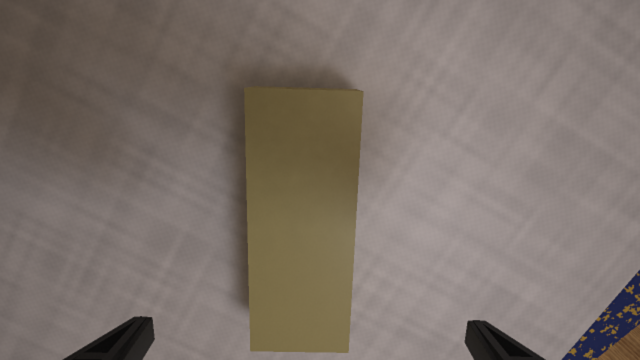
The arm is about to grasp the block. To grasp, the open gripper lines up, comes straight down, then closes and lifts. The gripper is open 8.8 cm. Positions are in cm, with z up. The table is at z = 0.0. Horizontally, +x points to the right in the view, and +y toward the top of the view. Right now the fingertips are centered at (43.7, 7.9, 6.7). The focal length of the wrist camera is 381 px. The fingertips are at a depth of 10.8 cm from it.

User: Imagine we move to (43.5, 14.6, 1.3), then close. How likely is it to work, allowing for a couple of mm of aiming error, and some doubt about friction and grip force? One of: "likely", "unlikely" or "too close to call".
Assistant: too close to call
